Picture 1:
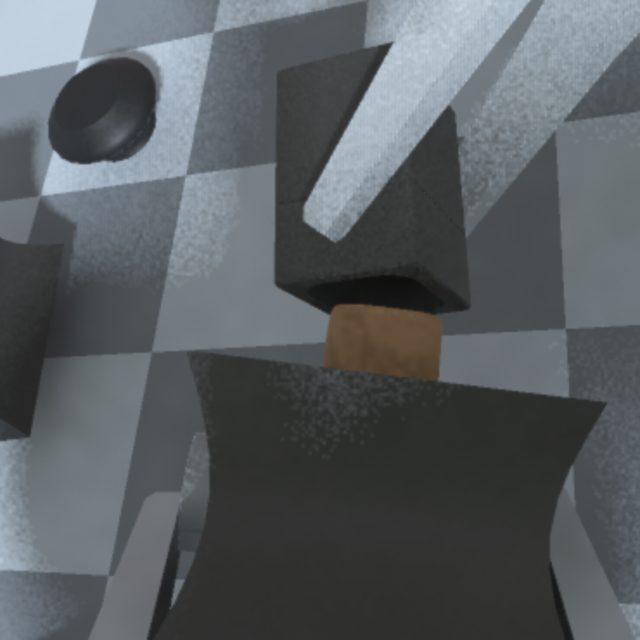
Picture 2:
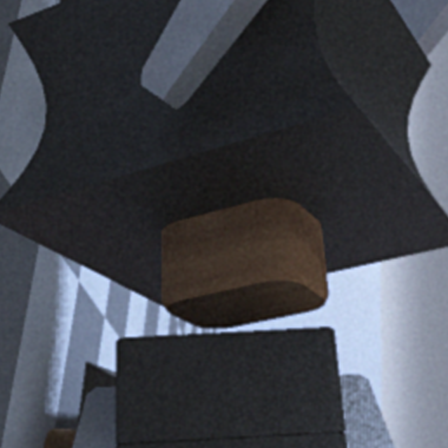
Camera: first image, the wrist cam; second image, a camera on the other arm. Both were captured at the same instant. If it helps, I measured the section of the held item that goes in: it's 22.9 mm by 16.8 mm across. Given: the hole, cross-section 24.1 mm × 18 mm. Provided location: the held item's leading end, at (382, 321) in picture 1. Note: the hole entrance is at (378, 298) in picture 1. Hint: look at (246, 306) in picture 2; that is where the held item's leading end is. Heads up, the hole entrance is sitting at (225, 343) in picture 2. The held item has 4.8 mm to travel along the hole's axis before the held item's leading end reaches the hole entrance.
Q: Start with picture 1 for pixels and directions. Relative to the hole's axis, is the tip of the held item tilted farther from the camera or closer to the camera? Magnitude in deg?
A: Closer, 3 deg
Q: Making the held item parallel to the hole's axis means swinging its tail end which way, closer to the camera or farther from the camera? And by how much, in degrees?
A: Closer, 3 deg
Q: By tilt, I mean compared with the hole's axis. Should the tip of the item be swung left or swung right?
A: It should be swung left.
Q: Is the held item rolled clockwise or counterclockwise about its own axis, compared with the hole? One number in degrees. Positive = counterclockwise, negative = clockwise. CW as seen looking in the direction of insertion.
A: -27
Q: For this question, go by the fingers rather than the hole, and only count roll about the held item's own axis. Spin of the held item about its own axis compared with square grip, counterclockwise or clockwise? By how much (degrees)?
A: Clockwise, 4 deg
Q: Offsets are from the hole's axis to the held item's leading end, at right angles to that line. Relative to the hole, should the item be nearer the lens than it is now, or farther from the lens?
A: Farther
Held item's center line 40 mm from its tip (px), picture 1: (354, 604)
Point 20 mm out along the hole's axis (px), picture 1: (382, 425)
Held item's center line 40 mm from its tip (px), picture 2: (232, 78)
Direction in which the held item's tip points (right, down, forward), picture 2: [0.04, 0.83, -0.56]
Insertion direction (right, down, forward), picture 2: [0.05, 0.90, -0.44]
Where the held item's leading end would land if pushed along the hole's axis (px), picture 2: (248, 340)
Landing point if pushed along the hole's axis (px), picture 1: (381, 291)
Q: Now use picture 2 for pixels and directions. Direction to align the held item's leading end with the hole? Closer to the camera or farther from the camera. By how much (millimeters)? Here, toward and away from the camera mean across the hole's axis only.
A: Farther, 1.9 mm
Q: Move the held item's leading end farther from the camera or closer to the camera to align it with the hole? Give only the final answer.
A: Farther
